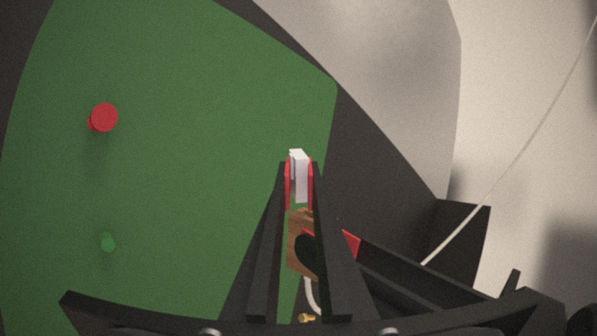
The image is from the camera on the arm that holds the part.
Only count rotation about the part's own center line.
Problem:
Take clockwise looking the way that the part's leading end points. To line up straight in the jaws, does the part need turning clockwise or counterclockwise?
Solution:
clockwise

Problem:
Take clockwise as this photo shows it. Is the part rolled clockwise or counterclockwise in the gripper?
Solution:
counterclockwise

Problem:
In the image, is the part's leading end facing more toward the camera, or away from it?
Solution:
away
